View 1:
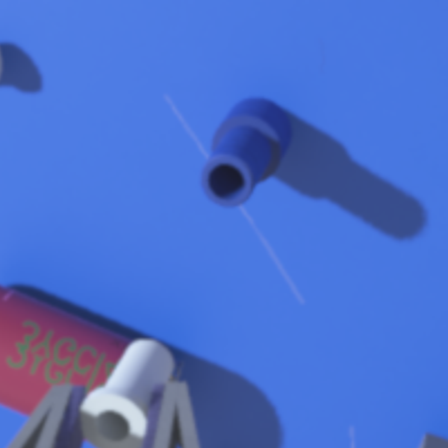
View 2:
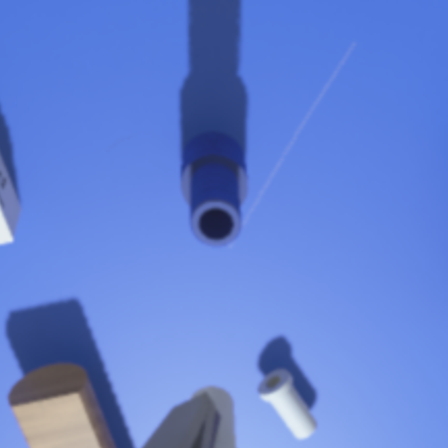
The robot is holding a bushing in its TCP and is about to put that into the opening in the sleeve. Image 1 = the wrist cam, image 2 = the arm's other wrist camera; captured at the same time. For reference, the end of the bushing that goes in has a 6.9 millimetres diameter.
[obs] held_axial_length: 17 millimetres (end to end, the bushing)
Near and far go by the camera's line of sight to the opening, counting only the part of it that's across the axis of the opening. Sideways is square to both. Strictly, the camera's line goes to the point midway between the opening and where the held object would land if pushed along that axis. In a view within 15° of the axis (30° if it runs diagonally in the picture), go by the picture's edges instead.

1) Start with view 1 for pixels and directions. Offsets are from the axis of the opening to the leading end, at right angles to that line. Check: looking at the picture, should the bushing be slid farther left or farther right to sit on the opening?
Farther left
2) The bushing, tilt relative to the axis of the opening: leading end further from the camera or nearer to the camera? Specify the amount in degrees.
0°
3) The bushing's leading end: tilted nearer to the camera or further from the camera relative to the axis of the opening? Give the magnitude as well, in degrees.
0°
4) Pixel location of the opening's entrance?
(226, 181)
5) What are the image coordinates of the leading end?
(149, 361)
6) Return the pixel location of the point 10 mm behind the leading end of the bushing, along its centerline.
(129, 397)
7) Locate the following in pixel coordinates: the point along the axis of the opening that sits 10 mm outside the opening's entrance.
(214, 201)
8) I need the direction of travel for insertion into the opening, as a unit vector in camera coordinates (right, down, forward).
[0.19, -0.52, 0.83]
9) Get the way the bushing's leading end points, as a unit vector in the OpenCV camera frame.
[0.19, -0.52, 0.83]
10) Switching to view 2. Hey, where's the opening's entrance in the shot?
(216, 224)
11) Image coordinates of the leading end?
(211, 404)
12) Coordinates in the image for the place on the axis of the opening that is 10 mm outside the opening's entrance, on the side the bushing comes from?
(216, 246)
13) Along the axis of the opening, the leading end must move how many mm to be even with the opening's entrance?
70.6 mm
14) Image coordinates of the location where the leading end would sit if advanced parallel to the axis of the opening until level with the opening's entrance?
(206, 203)
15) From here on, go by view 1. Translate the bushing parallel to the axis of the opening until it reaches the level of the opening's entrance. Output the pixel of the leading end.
(250, 185)
